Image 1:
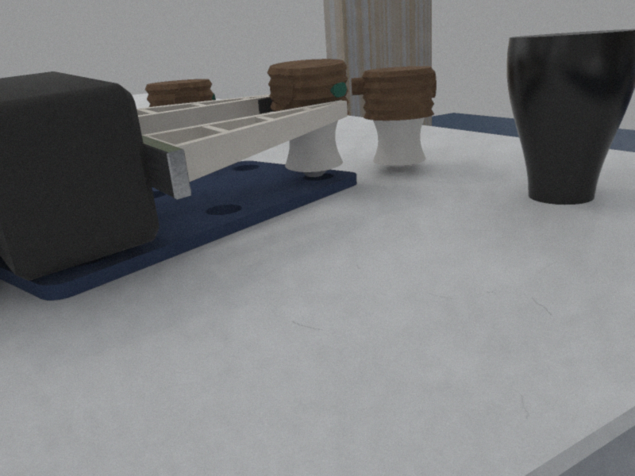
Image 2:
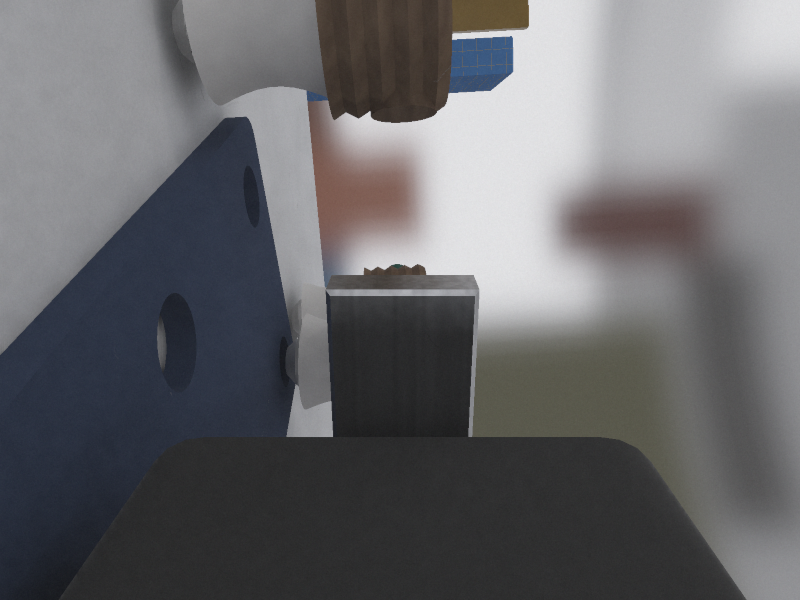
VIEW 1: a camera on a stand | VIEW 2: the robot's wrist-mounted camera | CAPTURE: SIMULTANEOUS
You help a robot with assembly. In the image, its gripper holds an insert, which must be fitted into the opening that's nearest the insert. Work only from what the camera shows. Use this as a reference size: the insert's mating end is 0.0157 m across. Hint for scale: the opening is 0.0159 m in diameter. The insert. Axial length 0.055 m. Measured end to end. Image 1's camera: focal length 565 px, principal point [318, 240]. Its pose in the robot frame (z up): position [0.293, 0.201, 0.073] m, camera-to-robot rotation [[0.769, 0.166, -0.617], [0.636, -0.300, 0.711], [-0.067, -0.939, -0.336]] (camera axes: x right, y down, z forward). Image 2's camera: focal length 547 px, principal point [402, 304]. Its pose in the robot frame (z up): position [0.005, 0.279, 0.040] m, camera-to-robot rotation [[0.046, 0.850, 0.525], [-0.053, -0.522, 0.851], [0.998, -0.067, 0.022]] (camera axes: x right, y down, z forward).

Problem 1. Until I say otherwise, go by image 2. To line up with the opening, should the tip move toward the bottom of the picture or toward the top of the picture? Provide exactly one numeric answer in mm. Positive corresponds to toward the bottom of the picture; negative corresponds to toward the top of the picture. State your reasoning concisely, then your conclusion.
Tip at [288, 361], opening at [284, 361]
Gap along the axis ≈ 1.5 mm
Pushed straight in, it lands at [283, 361]
Its miss has a component of 0.1 px toward the top of the picture
Scale that way ≈ 3.23 px/mm
Offset = 0.1 / 3.23 = 0.0 mm
Answer: 0.0
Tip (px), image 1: [314, 174]
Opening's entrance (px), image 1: [318, 176]
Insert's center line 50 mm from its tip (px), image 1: [307, 73]
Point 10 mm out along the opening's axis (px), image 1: [317, 157]
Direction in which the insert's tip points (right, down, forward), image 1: [0.07, 0.91, 0.40]
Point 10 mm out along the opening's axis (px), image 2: [316, 359]
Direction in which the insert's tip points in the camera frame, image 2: [-1.00, 0.00, 0.00]
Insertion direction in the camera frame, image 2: [-1.00, 0.07, -0.02]
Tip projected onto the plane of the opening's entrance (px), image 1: [314, 177]
